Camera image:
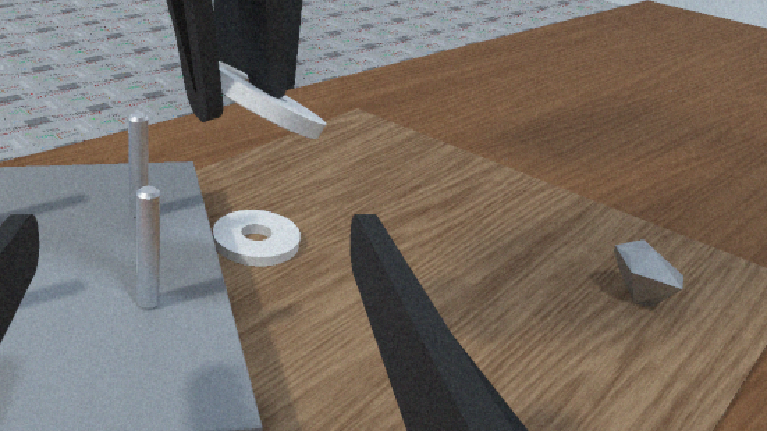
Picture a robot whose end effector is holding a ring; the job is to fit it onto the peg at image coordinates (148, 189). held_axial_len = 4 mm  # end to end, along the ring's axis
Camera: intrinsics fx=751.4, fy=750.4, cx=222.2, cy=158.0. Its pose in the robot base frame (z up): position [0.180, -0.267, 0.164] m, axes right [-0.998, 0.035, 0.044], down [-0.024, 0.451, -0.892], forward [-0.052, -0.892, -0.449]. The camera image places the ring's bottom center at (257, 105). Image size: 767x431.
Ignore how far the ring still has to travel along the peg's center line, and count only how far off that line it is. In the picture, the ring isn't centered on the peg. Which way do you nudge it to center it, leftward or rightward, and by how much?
Leftward, 28.3 mm
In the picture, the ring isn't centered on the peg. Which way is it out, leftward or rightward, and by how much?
Rightward, 28.3 mm
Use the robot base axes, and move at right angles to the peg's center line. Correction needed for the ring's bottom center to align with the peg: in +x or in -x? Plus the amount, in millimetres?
+x, 28.1 mm
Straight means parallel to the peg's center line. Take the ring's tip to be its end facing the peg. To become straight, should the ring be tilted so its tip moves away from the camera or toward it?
It should be tilted so its tip moves away from the camera.
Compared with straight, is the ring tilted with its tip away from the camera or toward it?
It's tilted with its tip toward the camera.
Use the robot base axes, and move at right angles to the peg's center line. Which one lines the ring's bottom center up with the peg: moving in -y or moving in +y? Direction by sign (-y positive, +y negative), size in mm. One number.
10.6
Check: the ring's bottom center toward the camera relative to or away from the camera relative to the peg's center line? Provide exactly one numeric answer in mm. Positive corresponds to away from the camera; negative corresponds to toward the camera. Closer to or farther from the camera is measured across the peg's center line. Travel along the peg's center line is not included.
-9.9
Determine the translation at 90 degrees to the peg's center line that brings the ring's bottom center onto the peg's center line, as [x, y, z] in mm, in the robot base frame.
[28.1, -10.6, 0.0]
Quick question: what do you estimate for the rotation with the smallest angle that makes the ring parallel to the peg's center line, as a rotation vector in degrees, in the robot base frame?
[-12, 27, 0]
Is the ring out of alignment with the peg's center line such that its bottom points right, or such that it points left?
Left
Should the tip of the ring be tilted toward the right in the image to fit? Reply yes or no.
yes
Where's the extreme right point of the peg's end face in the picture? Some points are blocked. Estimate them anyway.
(156, 190)
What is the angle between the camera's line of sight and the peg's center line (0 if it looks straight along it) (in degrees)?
60.8°
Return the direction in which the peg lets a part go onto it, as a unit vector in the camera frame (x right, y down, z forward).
[-0.04, 0.89, 0.45]
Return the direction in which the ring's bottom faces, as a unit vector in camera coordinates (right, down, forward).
[-0.47, 0.86, 0.19]
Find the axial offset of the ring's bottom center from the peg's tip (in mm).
30.9 mm
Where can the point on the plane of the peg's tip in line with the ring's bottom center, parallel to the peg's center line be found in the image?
(250, 210)
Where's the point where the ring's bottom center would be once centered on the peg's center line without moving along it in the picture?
(148, 87)
